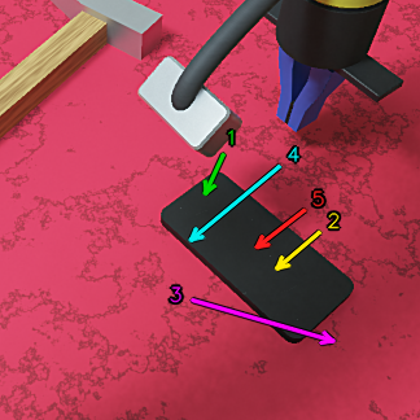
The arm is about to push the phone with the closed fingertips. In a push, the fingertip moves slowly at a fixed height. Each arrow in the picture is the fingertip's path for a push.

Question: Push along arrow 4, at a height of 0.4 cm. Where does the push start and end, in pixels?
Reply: From [279, 166] to [191, 239]

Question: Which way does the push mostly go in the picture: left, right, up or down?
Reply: left

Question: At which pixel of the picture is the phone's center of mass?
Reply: [252, 251]

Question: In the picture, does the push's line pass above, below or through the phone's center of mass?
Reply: Above it

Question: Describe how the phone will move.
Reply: It slides, and turns counterclockwise by about 45° (seen from above).
